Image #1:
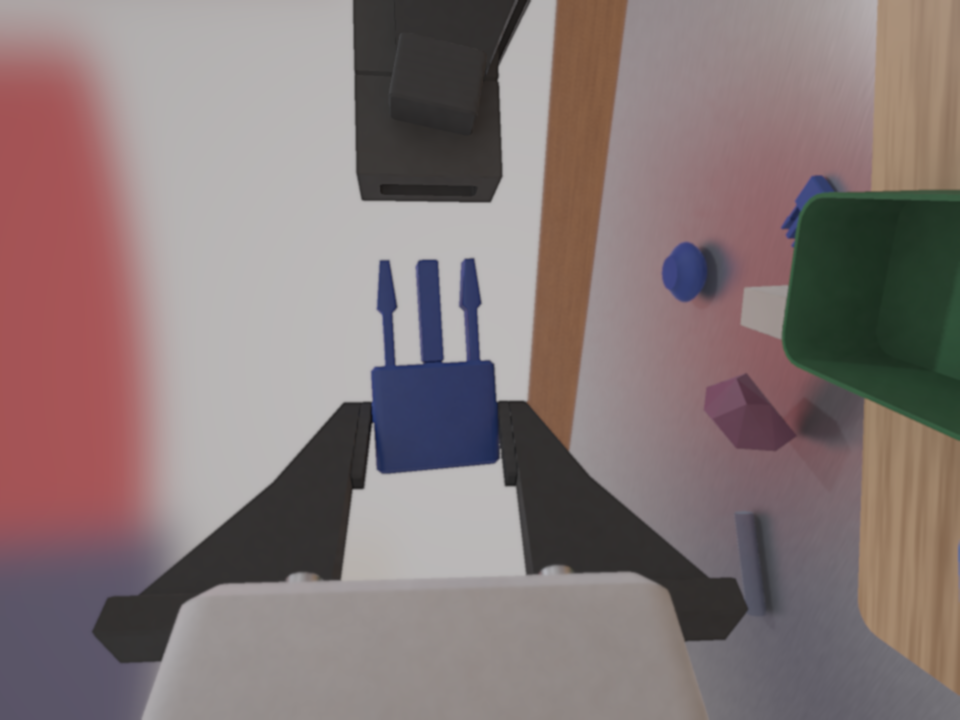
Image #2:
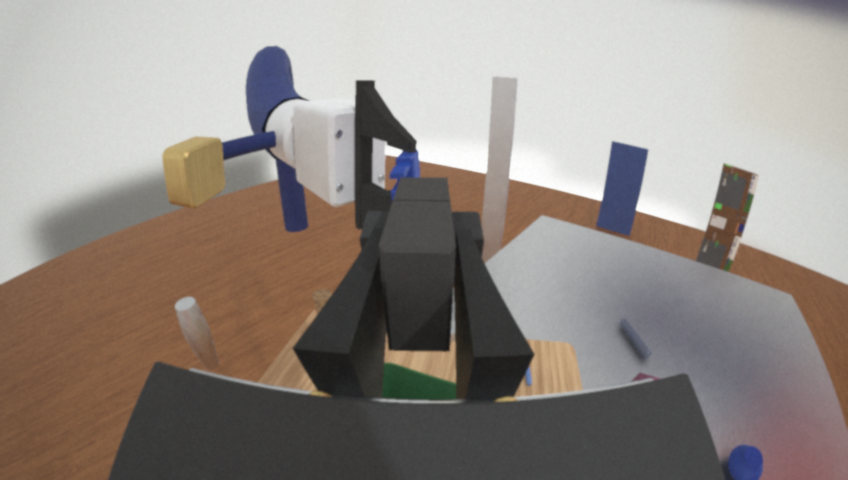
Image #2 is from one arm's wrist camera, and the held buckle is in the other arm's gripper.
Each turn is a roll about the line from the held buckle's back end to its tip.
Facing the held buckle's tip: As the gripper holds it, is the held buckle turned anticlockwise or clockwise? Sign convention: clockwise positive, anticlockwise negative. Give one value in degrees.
-7
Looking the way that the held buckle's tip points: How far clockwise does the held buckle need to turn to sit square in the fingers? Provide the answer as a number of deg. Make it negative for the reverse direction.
-7
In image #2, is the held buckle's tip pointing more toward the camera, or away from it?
toward
